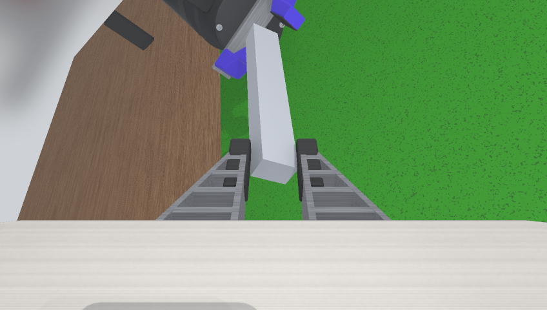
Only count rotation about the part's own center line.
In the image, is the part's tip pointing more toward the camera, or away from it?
away
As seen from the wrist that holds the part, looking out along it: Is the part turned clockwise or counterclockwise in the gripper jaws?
clockwise
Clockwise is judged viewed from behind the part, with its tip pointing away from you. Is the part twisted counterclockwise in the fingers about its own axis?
no
